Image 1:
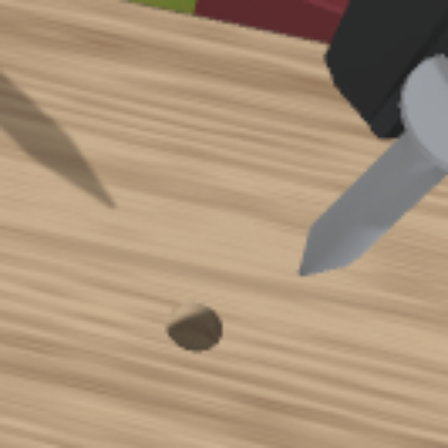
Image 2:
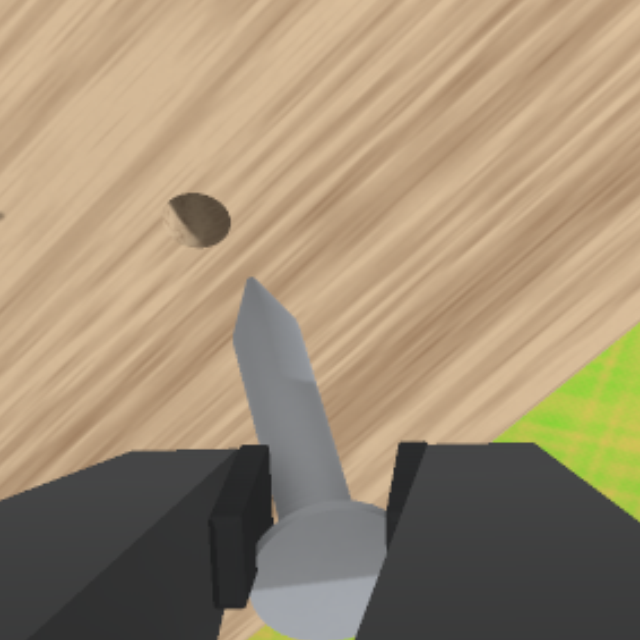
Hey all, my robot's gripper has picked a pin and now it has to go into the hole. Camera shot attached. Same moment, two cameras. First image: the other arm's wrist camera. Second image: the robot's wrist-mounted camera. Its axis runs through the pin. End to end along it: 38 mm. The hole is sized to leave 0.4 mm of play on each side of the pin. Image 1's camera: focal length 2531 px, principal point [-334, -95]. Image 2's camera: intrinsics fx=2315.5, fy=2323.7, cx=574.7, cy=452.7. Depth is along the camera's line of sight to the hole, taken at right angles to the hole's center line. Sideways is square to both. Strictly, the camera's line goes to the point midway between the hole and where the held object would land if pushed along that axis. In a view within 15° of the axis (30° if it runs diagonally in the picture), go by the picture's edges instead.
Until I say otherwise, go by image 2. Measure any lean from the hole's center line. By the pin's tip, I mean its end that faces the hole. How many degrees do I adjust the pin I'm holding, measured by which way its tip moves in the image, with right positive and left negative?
12°

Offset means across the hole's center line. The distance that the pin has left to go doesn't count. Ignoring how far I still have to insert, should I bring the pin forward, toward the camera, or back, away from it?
I should bring it back.

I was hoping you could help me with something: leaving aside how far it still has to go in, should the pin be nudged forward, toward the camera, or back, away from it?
back

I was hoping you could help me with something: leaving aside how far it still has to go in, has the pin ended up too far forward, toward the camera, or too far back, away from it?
forward

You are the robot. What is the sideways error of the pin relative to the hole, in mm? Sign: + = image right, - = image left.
+5.2 mm

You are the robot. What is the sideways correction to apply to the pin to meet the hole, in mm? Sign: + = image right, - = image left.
-5.2 mm

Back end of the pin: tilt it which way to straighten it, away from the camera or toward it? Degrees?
Away from the camera, 8°

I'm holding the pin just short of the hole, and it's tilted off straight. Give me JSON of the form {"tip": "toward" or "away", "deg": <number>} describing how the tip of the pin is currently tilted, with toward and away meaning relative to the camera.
{"tip": "away", "deg": 8}
